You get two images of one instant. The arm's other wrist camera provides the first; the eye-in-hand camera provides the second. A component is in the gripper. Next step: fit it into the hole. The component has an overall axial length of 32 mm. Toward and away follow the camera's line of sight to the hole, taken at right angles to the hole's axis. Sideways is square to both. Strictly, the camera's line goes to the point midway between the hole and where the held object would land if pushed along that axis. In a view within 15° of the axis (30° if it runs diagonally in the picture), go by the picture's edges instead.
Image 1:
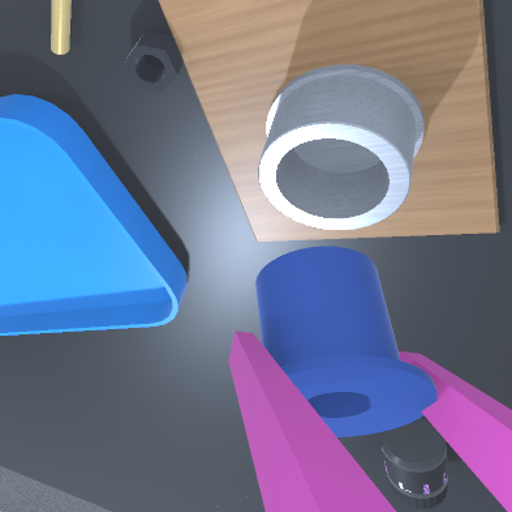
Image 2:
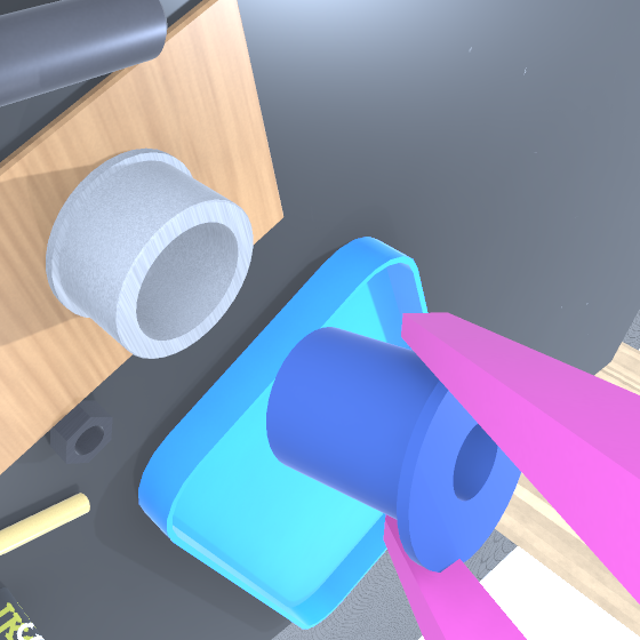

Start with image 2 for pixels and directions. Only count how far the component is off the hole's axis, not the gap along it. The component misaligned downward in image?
Yes
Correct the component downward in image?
No
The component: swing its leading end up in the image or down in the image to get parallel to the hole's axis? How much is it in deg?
14° up
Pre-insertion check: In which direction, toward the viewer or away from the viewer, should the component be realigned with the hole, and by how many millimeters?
Away from the viewer, 4.7 mm
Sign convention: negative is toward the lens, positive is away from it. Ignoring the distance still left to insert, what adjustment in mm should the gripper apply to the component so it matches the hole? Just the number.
4.7
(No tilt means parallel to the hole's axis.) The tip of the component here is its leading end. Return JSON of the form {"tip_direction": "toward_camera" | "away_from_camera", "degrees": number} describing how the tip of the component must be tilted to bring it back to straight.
{"tip_direction": "toward_camera", "degrees": 12}
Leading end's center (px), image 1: (314, 281)
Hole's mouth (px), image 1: (330, 180)
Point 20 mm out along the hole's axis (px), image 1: (319, 229)
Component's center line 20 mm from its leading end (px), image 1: (328, 355)
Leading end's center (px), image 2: (315, 397)
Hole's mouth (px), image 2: (189, 283)
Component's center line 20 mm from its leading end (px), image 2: (410, 434)
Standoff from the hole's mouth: 42.6 mm
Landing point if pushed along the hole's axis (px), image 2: (170, 288)
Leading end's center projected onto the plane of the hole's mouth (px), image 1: (338, 166)
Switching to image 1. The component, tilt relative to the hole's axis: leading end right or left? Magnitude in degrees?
18° left
